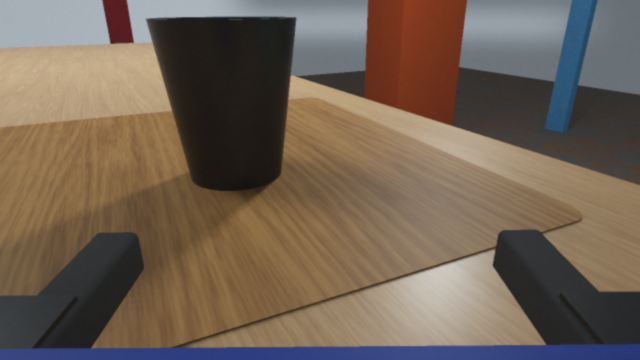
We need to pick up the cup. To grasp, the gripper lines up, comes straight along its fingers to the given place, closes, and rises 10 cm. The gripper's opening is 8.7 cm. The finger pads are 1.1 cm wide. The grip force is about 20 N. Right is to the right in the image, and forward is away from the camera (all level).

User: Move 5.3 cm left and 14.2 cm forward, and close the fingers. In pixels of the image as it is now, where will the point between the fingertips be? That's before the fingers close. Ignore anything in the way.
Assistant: (226, 114)

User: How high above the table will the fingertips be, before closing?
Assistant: 4.5 cm

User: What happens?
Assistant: It slips out as the fingers close.

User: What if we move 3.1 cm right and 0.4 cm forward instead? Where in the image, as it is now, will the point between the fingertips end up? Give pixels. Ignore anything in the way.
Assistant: (439, 239)

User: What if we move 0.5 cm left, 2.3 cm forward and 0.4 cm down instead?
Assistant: (302, 219)
